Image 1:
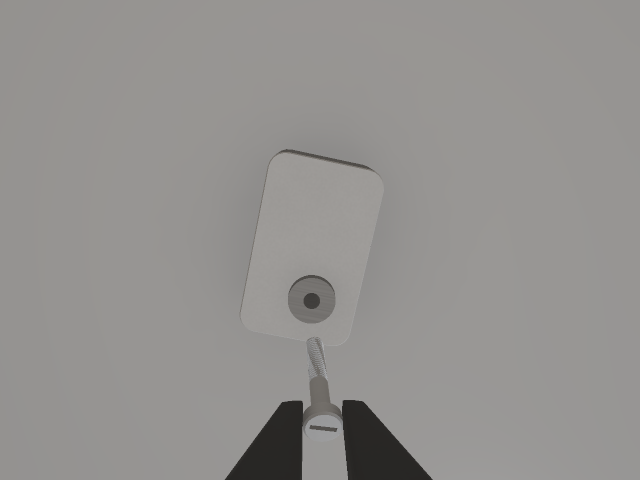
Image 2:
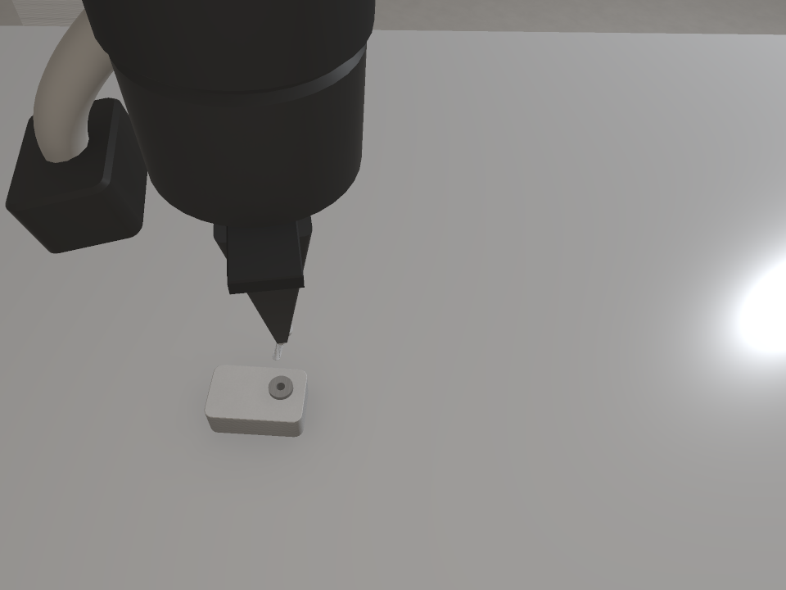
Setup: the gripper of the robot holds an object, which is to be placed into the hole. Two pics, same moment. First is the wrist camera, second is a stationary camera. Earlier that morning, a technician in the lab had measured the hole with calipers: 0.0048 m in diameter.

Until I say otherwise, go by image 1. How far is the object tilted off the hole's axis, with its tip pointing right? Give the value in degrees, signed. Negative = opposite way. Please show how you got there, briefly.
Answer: Tip at (314, 343)
20 mm back along its center line: (321, 406)
If it were straight, that would be at (315, 383)
The difference has a component of 4.9 px right
At about 5.16 px/mm, that's 4.9 / 5.16 = 0.9 mm
Its tail end leans asin(0.9 / 20) = 3° that way, so its tip points left
So: -3
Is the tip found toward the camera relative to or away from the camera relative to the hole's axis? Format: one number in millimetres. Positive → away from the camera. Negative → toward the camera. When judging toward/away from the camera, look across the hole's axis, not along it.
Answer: 0.0
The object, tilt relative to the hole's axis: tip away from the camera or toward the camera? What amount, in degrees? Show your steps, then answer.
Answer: If it were straight, the object would be seen about 23° from end-on
It's seen about 38° from end-on
Its tail end leans 38 - 23 = 15° away from the camera, so its tip points toward the camera
So: Toward, 15°
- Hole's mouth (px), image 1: (311, 301)
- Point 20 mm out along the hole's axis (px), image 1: (312, 326)
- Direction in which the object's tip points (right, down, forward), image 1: [-0.07, -0.45, 0.89]
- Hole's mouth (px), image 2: (280, 386)
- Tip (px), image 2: (276, 357)
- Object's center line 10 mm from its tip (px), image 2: (279, 346)
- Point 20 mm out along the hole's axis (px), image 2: (277, 368)
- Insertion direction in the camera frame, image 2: [-0.08, 0.60, 0.80]
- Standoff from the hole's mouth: 30.8 mm
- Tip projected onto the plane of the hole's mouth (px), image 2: (280, 385)
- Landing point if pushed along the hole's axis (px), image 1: (313, 300)
